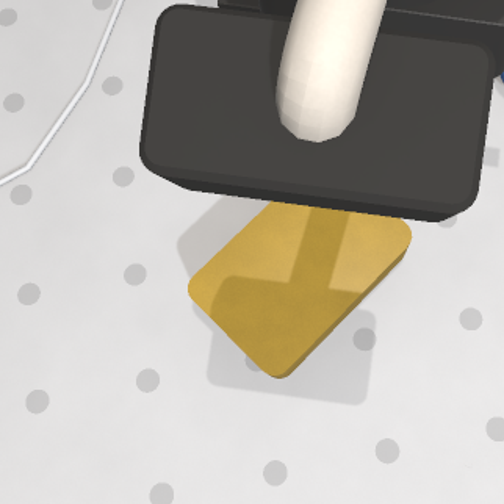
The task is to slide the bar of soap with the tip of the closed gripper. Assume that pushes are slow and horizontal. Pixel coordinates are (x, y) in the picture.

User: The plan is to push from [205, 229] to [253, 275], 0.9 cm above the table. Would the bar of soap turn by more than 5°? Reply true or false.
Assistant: true
